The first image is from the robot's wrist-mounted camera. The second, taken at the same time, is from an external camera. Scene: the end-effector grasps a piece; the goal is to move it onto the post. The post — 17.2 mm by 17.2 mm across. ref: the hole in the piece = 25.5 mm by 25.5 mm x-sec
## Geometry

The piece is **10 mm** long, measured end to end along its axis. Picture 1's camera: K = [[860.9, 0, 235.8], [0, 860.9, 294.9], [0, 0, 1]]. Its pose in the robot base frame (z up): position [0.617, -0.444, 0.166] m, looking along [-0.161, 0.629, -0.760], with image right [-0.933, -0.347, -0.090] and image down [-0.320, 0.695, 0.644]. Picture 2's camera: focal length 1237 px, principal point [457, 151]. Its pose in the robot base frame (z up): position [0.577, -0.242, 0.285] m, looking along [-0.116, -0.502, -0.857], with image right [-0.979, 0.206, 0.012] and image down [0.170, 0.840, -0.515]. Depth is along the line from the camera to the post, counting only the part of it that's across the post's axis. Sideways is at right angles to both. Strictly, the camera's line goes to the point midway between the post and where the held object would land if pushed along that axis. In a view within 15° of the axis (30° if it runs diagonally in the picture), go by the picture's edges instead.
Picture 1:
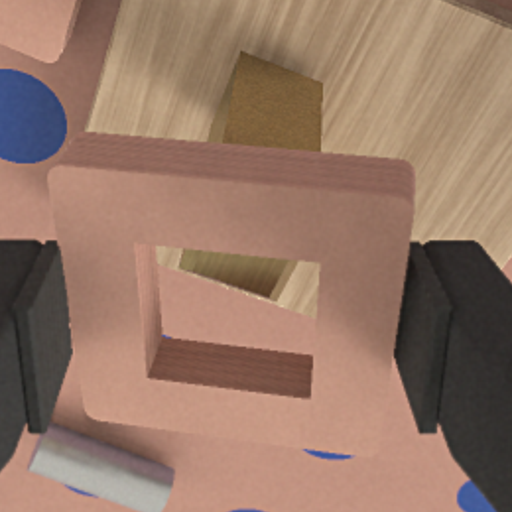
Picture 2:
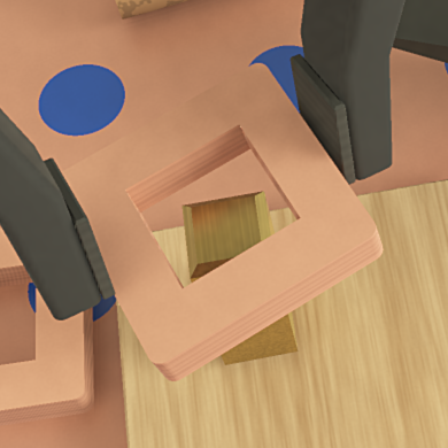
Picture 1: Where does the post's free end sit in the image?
[245, 254]

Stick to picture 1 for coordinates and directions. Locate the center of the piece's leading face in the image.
[239, 283]

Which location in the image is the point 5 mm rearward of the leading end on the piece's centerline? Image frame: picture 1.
[232, 304]

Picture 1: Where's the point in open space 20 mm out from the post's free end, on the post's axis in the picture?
[233, 343]

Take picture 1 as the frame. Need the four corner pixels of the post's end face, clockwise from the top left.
[220, 208], [301, 237], [269, 297], [192, 271]

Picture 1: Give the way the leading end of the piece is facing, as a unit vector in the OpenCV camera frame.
[0.18, -0.61, 0.77]

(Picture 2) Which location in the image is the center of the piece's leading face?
[224, 226]

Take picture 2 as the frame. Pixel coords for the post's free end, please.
[226, 229]

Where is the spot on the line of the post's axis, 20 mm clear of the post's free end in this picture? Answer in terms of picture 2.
[210, 181]

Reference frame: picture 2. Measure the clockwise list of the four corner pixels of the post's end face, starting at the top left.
[190, 207], [254, 196], [262, 252], [197, 263]

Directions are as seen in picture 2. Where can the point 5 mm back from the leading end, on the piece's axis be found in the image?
[218, 215]

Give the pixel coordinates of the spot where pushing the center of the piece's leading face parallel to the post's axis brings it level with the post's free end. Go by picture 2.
[228, 237]

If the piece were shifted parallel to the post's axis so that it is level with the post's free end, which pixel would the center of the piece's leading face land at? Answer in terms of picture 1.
[241, 263]

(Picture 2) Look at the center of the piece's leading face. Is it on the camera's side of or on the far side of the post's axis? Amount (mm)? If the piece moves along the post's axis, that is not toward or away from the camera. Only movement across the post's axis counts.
Camera's side, 2 mm

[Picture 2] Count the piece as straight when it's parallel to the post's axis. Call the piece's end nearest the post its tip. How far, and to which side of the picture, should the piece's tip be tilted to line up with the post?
6° to the left

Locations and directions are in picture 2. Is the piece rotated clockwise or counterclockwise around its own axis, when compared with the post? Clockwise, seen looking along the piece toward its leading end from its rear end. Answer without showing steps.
Counterclockwise
